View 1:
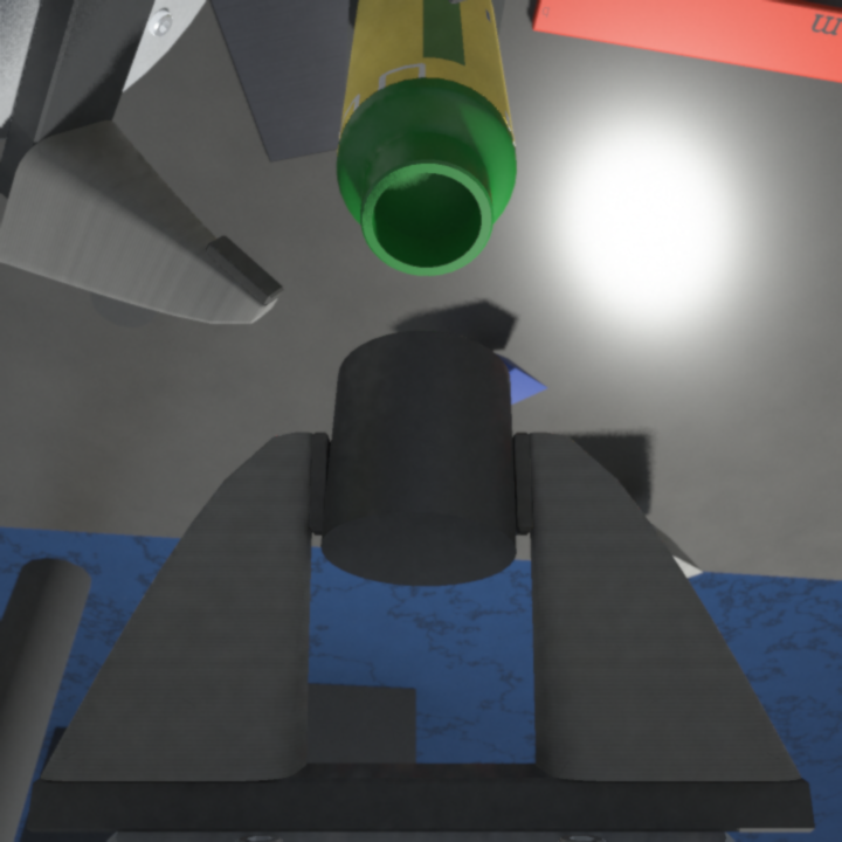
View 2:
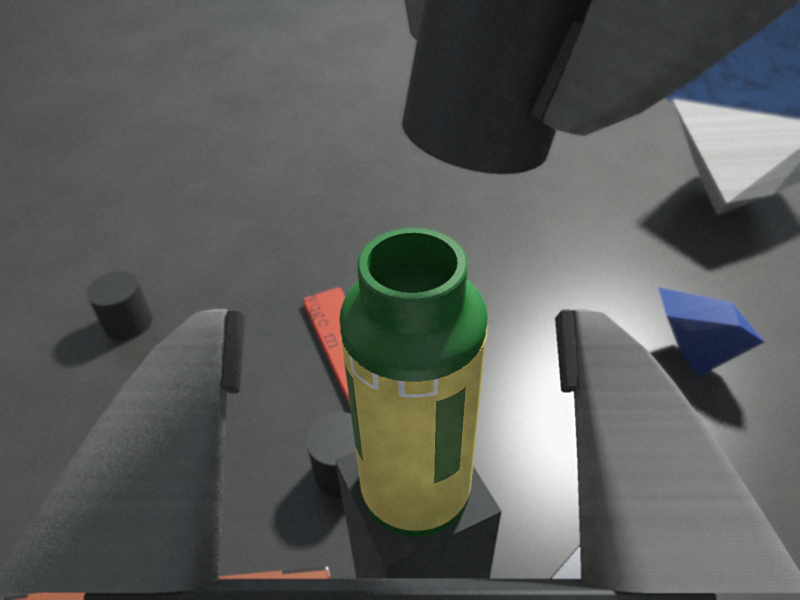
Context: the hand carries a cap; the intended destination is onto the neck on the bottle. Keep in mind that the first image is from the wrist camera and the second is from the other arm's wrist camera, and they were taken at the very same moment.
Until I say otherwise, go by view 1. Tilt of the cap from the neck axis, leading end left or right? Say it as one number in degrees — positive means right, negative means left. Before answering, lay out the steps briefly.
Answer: Leading end at (424, 382)
20 mm back along its center line: (420, 496)
If it were straight, that would be at (424, 480)
The difference has a component of 4.3 px left
At about 6.97 px/mm, that's 4.3 / 6.97 = 0.6 mm
Its tail end leans asin(0.6 / 20) = 2° that way, so its leading end points right
=> 2
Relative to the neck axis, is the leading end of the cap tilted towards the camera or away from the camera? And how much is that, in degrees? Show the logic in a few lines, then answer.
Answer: If it were straight, the cap would be seen about 44° from end-on
It's seen about 56° from end-on
Its tail end leans 56 - 44 = 12° away from the camera, so its leading end points towards the camera
=> towards, 12°
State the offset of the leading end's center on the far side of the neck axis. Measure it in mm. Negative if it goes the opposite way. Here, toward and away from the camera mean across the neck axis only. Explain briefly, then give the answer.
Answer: View 1: leading end at (424, 382), neck at (426, 222)
View 2: leading end at (474, 136), neck at (412, 261)
Let g be the gap along the axis, d the offset away from view 1's camera, and s the offset to the right in view 1
s ≈ -0.6 mm
In view 1 it looks 24.5 mm out along the axis: 0.54 g + 0.84 d = 24.5
In view 2 it looks 11.8 mm across the axis (right is positive): 0.84 d - 0.54 s = 11.8
Solving: g = 24.1 mm, d = 13.7 mm
=> 13.7
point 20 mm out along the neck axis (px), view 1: (427, 297)
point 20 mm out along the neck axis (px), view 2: (411, 178)
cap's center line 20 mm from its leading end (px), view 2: (504, 25)
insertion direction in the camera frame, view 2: [0.02, 0.71, 0.71]
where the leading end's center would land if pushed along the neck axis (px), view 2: (468, 238)
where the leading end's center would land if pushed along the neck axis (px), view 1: (423, 288)
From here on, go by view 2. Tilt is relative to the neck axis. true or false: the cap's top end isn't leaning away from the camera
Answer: false
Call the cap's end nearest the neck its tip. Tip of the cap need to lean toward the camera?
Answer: No
